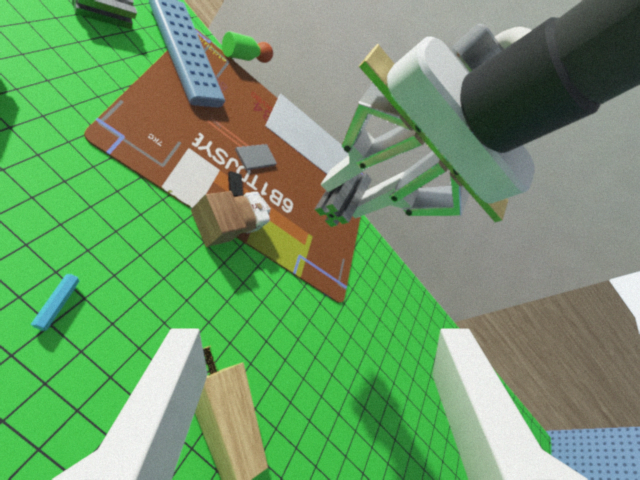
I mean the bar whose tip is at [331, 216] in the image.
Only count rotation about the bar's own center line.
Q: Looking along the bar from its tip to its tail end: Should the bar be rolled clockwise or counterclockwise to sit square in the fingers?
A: counterclockwise
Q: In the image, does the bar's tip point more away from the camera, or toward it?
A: toward
